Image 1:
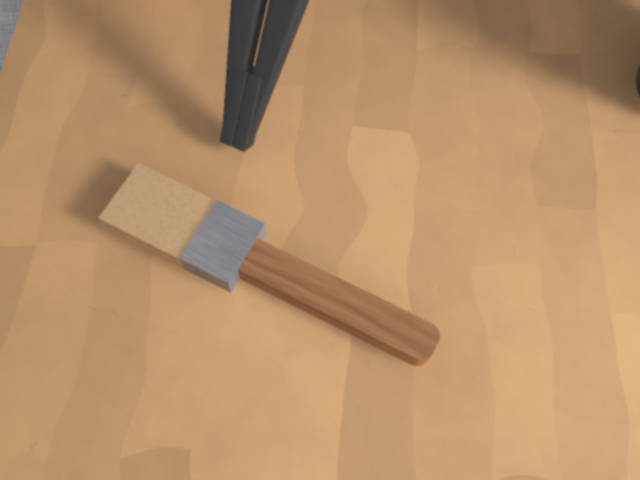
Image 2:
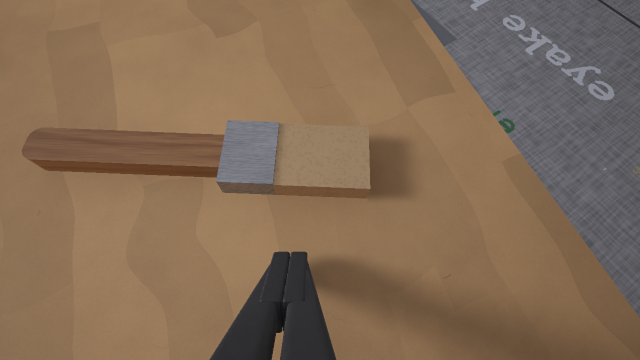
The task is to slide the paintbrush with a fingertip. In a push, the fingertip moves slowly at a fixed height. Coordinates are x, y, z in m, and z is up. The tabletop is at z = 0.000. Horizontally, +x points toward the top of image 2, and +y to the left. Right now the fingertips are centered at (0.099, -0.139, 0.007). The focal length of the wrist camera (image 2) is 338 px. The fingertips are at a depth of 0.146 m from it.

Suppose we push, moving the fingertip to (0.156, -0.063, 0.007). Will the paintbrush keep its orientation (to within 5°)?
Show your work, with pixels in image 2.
The push goes from (290, 264) to (143, 148).
In image 2, it goes mostly left.
The center of mass is at (222, 156).
The push's line passes below the center of mass.
Pushing left, below the center of mass, turns it clockwise.
Answer: No.

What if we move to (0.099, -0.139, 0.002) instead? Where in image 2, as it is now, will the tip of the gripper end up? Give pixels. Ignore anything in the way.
(291, 266)

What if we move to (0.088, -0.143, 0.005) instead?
(300, 290)
